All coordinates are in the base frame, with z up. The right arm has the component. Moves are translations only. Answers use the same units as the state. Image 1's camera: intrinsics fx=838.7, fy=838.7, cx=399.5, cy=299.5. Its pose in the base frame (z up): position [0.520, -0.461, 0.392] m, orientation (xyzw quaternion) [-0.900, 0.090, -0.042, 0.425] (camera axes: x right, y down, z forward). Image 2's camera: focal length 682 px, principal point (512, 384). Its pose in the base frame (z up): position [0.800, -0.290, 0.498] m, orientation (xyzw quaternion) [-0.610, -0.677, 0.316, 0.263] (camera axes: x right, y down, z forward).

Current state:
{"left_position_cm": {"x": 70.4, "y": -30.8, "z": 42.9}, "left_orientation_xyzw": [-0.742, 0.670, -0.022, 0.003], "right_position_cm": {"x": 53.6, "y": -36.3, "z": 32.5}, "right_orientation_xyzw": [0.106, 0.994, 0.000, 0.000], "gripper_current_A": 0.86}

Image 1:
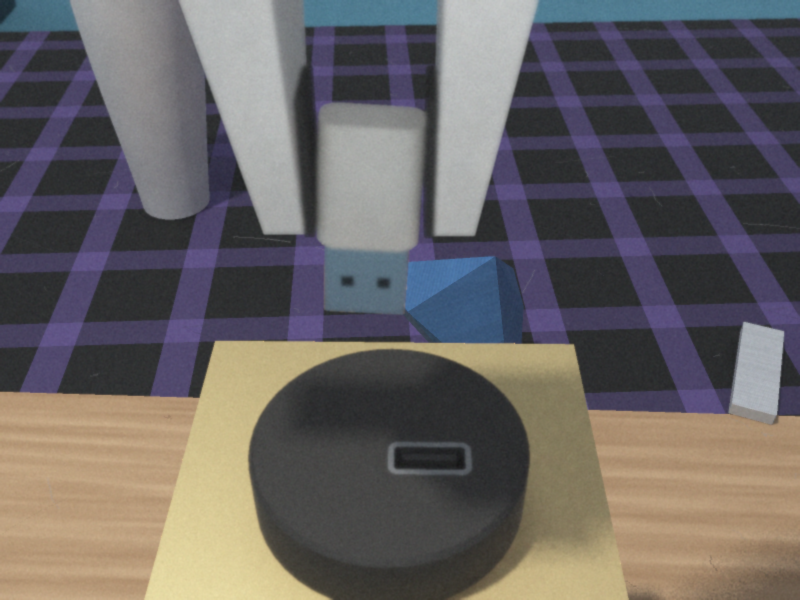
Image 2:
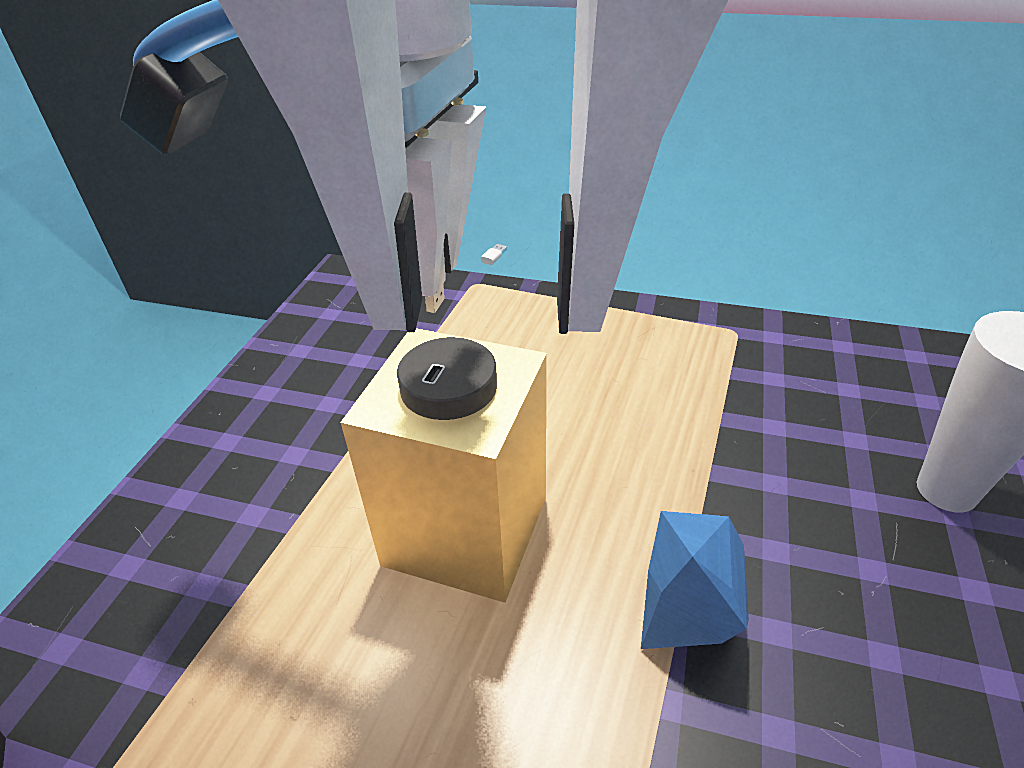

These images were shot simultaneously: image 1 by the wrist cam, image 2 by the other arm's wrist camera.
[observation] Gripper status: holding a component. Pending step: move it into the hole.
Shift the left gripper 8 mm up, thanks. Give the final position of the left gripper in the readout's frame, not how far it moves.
{"x": 70.4, "y": -30.8, "z": 43.7}

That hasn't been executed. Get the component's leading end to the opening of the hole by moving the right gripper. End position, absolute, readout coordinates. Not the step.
{"x": 54.6, "y": -36.6, "z": 29.0}
